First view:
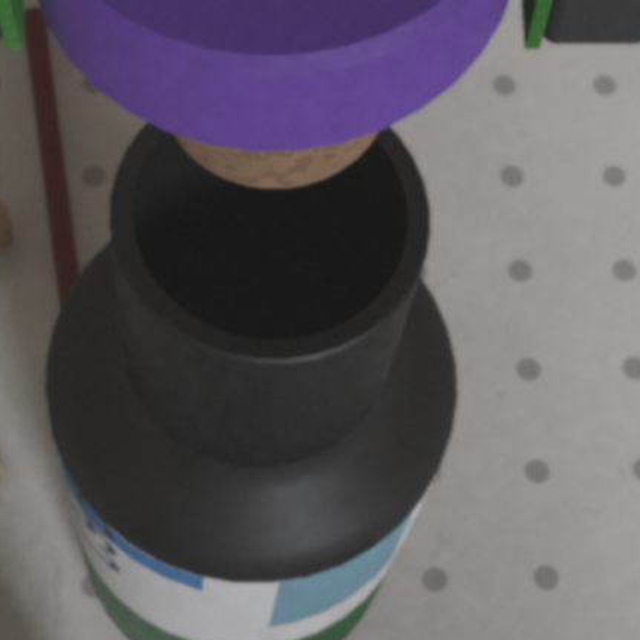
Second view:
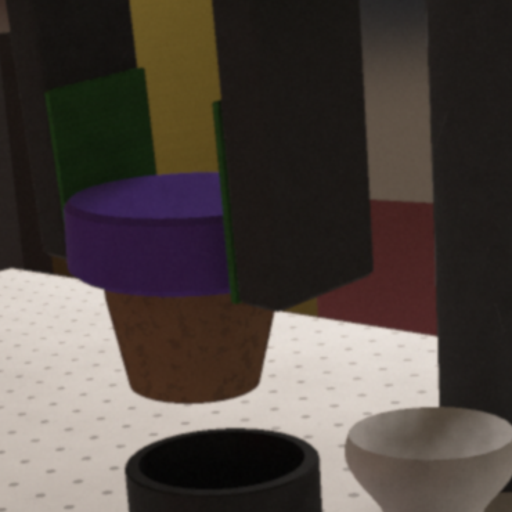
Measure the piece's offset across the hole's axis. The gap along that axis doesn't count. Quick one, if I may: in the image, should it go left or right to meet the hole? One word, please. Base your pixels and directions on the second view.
right
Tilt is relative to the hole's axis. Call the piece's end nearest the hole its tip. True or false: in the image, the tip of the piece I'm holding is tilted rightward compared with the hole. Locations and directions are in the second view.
False
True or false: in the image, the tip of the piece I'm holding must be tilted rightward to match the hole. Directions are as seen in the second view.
True
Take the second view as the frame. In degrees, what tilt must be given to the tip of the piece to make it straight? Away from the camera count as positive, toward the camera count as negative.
-3°
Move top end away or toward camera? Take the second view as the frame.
away
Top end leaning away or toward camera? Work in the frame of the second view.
toward
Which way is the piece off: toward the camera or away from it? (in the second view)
Toward the camera, 3.4 mm.
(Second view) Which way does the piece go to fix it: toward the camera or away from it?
Away from the camera, 3.4 mm.
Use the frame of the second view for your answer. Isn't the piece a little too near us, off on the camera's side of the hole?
Yes
